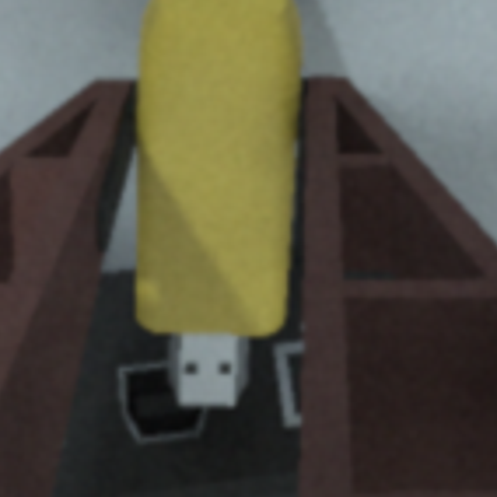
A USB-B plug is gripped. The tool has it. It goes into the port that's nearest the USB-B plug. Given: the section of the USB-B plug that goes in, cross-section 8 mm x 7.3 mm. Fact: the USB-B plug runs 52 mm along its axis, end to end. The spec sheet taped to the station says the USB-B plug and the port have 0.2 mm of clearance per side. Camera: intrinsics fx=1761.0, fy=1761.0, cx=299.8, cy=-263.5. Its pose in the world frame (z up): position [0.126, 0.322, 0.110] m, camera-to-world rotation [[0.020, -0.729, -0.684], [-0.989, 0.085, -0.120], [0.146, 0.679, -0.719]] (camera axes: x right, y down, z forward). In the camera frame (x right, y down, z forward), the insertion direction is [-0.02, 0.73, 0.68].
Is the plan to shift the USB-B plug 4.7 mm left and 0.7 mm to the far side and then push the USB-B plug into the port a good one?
No. Swing the USB-B plug's tail end 3° left and 13° to the near side, pivoting on its tip. Roll it 9° counterclockwise, as seen from its tail end. Then make that move, and guide it straight in.

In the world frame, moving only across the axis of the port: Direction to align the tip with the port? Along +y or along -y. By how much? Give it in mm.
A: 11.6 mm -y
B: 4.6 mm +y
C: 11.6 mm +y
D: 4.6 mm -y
B

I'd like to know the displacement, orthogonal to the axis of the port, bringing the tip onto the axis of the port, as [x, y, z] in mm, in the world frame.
[0.0, 4.6, -0.9]

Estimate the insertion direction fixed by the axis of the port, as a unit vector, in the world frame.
[-1.00, 0.00, 0.00]
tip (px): (208,377)
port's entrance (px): (165,400)
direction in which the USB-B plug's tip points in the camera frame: [-0.05, 0.86, 0.50]

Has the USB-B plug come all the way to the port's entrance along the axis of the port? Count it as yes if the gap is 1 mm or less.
no
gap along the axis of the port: 5.7 mm
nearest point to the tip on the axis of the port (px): (163,374)
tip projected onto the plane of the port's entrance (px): (208,402)
